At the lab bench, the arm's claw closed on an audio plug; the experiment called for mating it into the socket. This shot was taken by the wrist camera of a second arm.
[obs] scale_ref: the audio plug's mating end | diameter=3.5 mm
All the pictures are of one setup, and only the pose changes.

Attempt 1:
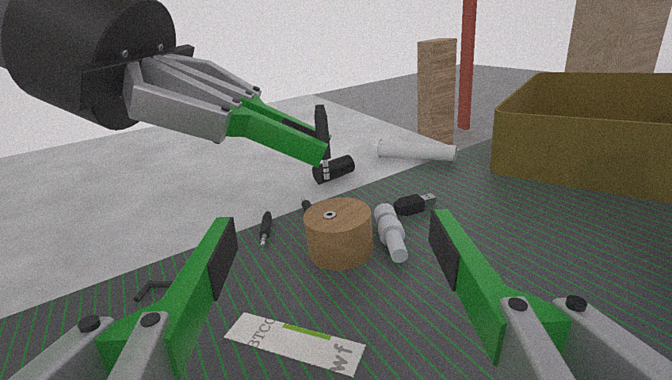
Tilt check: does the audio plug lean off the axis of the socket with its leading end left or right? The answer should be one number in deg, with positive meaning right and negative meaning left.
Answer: -2

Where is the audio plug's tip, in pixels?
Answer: (326, 179)

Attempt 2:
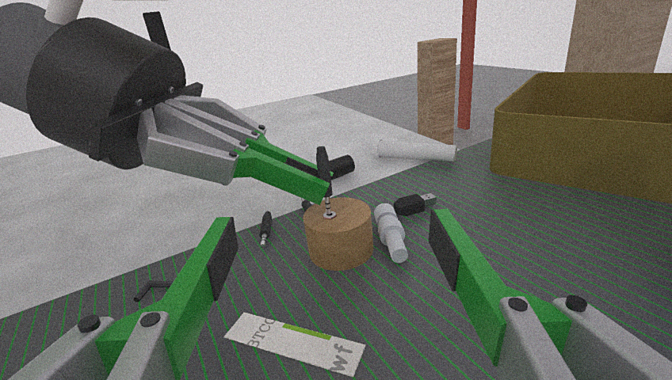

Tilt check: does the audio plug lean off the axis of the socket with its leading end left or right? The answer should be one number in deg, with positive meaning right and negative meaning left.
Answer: -1

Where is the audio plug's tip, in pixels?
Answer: (328, 213)
